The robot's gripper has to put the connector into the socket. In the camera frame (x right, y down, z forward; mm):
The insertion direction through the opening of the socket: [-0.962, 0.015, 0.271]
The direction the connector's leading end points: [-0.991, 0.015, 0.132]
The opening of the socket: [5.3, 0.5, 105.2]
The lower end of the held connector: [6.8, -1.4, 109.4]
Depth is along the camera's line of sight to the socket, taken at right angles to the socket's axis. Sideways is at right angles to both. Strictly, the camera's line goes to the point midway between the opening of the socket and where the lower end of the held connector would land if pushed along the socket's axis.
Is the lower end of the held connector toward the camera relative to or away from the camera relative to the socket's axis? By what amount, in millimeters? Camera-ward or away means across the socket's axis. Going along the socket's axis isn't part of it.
away, 4 mm

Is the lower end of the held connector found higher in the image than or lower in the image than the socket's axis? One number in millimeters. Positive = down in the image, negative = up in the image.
-2

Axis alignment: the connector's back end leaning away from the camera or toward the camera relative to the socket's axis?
away

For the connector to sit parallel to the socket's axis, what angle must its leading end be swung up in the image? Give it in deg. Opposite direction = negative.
0.0
